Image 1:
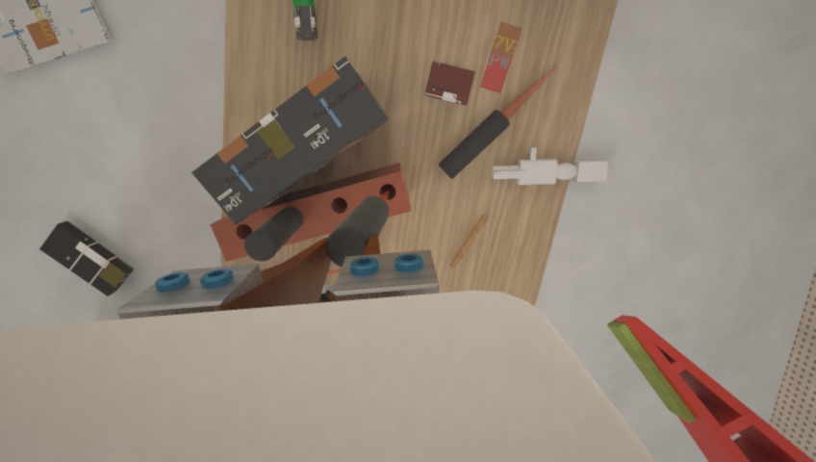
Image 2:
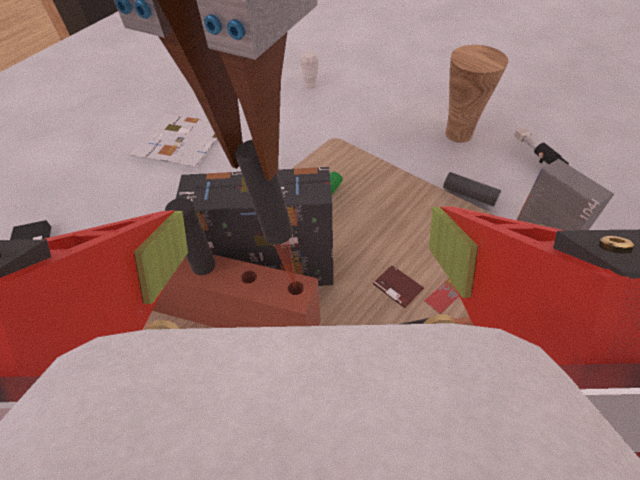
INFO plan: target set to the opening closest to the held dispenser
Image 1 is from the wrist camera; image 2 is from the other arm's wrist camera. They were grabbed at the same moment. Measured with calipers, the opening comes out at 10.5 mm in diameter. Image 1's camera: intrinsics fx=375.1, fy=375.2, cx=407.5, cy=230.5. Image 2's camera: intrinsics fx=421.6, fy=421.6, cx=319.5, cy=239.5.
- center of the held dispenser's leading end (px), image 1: (387, 192)
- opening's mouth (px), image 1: (387, 192)
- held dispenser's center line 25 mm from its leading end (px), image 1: (381, 200)
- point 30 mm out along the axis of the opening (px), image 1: (386, 201)
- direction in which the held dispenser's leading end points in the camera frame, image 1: [0.08, -0.29, 0.95]
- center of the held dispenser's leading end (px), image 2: (295, 287)
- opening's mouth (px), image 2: (295, 288)
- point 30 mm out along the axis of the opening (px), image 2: (291, 260)
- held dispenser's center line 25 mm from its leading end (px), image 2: (287, 263)
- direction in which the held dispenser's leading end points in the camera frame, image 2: [0.14, 0.66, 0.74]
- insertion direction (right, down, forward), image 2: [0.03, 0.63, 0.78]
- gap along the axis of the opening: 1 mm
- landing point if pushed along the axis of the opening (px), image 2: (295, 287)
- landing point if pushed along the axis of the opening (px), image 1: (387, 192)

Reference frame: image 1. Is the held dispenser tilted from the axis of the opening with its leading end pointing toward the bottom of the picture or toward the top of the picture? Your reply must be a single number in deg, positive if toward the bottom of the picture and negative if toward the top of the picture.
-0.9

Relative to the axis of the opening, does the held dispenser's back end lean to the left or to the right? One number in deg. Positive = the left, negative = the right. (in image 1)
6.3

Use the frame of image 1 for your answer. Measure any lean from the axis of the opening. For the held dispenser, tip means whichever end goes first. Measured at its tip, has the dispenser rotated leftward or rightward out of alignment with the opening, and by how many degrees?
Rightward, 6.3°

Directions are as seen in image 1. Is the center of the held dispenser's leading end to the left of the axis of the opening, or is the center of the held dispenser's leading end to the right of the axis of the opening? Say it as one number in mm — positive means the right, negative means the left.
0
